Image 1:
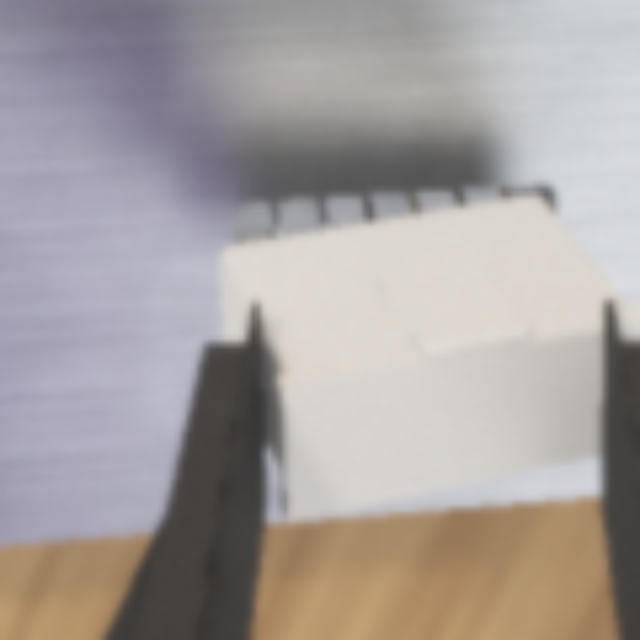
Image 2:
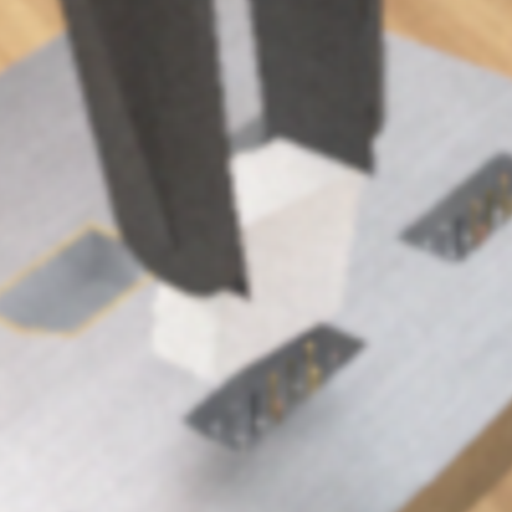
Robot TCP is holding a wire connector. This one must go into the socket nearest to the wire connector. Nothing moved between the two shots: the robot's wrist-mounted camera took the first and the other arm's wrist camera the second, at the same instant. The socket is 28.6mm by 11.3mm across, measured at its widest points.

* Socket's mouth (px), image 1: (398, 251)
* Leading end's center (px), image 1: (385, 276)
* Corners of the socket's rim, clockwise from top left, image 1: (234, 205), (557, 183), (555, 295), (238, 318)
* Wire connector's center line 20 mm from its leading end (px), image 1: (467, 403)
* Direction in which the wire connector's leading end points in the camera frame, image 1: [-0.33, -0.34, 0.88]
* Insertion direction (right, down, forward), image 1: [-0.13, -0.35, 0.93]
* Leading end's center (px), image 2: (248, 329)
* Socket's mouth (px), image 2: (275, 381)
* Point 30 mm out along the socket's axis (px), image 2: (273, 199)
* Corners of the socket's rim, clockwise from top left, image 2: (176, 421), (305, 312), (371, 343), (243, 455)
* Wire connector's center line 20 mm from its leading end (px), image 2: (266, 193)
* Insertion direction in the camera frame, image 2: [0.01, 0.75, 0.66]
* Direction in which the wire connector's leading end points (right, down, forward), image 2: [-0.12, 0.83, 0.54]
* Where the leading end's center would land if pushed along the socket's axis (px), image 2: (249, 382)
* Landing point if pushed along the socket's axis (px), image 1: (373, 225)

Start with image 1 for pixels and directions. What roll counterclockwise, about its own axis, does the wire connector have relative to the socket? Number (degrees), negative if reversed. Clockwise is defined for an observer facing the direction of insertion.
0

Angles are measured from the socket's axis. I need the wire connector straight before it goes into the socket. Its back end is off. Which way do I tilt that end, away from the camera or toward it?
Toward the camera.

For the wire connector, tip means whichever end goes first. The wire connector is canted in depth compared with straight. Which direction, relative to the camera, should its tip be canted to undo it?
Away from the camera

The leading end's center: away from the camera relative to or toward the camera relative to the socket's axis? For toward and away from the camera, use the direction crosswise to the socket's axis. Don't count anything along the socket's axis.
Toward

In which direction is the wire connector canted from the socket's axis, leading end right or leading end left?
Left

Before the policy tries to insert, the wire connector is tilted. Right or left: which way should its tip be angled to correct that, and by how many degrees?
Right, 11 degrees
